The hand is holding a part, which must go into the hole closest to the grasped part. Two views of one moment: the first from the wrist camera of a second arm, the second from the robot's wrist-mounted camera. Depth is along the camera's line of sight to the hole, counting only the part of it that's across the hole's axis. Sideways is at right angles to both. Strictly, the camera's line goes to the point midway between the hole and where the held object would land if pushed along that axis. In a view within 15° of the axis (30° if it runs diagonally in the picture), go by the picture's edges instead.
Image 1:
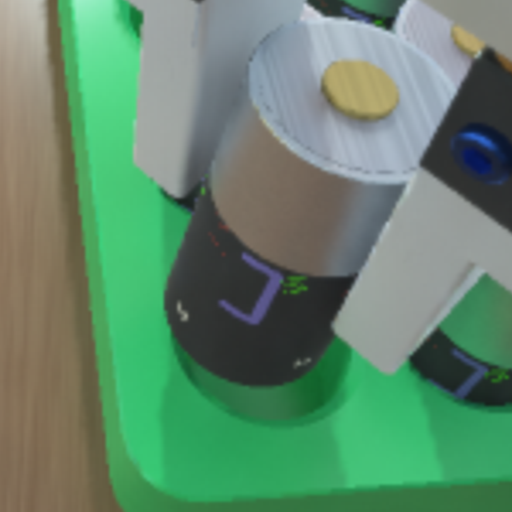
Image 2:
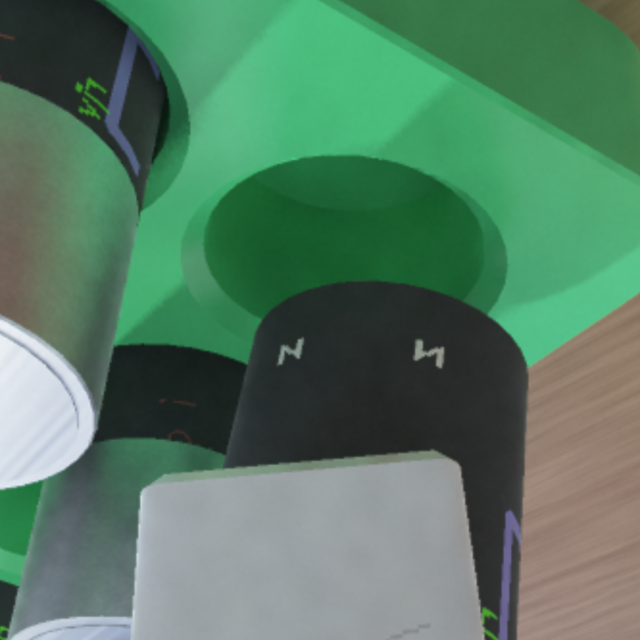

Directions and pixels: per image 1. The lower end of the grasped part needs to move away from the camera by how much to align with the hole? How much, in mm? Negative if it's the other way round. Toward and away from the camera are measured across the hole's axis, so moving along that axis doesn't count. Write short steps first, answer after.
Image 1: leading end at (246, 310), hole at (268, 332)
Image 2: leading end at (388, 365), hole at (343, 271)
Let g be the gap along the axis, d the offset away from image 1's camera, and s the offset to the right in image 1
s ≈ -4.4 mm
In image 1 it looks 1.4 mm out along the axis: 0.48 g + 0.88 d + 0.02 s = 1.4
In image 2 it looks 8.7 mm out along the axis: 0.77 g + 0.26 d - 0.58 s = 8.7
Solving: g = 9.1 mm, d = -3.3 mm
Answer: 3.3
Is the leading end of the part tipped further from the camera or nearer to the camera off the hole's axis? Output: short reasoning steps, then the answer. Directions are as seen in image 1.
Leading end at (246, 310)
50 mm back along its center line: (357, 93)
If it were straight, that would be at (329, 115)
The difference has a component of 33.2 px further from the camera
At about 6.6 px/mm, that's 33.2 / 6.6 = 5.0 mm
Its rear end leans asin(5.0 / 50) = 6° that way, so its leading end points nearer to the camera
Answer: Nearer
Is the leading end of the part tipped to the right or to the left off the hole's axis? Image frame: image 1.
Left
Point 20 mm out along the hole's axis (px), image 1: (297, 273)
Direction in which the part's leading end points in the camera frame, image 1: [-0.12, 0.63, 0.77]
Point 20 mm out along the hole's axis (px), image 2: (334, 450)
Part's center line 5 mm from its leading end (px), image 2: (382, 410)
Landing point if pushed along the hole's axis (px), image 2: (389, 290)
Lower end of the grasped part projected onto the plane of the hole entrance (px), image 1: (235, 335)
